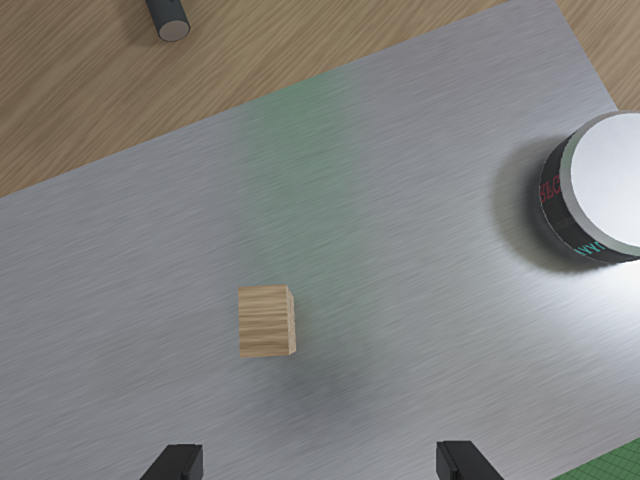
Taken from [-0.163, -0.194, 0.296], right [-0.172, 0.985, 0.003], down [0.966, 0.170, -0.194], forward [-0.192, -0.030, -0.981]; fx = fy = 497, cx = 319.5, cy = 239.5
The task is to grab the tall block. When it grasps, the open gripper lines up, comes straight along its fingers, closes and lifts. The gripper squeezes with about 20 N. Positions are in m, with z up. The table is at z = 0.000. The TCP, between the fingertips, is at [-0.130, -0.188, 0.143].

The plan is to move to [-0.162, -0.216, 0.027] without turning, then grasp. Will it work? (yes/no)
yes

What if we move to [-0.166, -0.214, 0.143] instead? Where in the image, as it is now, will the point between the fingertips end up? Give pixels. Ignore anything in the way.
[258, 316]

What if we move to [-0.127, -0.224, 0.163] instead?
[175, 460]

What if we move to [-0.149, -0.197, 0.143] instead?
[302, 384]
